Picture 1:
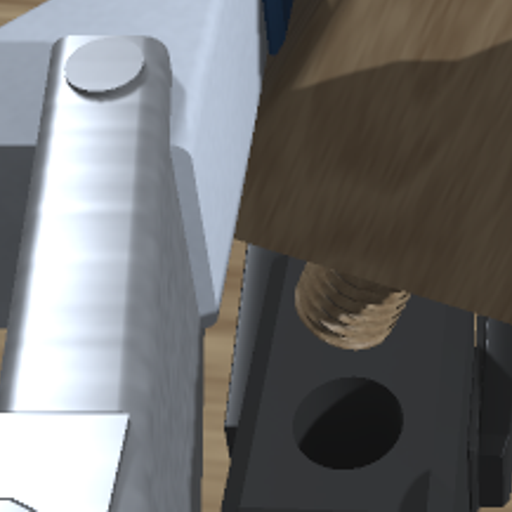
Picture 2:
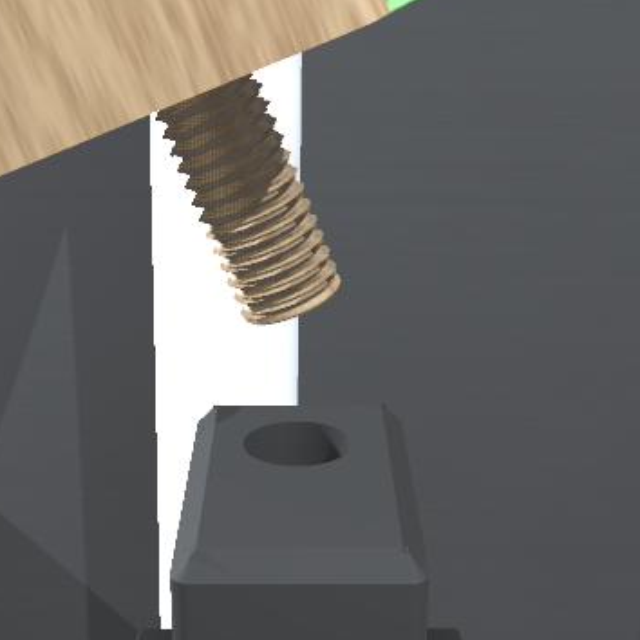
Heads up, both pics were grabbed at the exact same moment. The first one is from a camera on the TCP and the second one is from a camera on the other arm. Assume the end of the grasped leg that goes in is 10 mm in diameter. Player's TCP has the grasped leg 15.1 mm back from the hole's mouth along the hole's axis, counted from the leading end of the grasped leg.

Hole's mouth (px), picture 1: [348, 422]
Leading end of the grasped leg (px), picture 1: [343, 307]
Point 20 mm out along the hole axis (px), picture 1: [334, 282]
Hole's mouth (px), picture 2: [297, 443]
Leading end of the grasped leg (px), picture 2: [293, 301]
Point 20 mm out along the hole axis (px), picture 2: [297, 245]
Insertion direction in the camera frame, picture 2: [0.00, 0.91, 0.41]
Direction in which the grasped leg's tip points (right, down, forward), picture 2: [0.37, 0.84, 0.40]
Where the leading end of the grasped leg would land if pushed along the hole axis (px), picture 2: [293, 448]
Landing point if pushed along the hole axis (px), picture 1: [353, 410]

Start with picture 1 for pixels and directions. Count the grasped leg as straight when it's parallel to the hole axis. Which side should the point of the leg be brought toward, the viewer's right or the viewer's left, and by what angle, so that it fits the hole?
The viewer's right, 22°

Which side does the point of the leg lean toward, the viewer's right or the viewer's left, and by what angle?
The viewer's left, 22°

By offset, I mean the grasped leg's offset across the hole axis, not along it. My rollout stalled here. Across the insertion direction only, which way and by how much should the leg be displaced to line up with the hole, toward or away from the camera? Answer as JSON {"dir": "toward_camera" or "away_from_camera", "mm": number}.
{"dir": "toward_camera", "mm": 1.2}

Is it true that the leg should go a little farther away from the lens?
No

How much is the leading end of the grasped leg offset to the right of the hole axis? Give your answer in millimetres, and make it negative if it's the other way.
0.6

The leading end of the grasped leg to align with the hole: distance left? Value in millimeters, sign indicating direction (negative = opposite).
0.6

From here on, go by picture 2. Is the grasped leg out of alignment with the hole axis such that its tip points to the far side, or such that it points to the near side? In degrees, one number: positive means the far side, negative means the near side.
1

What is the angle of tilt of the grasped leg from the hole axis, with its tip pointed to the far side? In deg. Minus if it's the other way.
1
